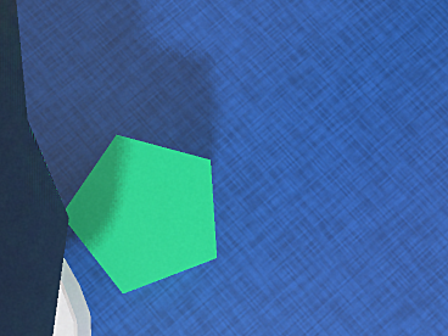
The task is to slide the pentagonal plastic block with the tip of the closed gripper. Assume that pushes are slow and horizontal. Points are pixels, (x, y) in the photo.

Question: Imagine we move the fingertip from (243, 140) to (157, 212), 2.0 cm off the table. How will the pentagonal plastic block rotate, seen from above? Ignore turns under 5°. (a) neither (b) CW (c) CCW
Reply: a
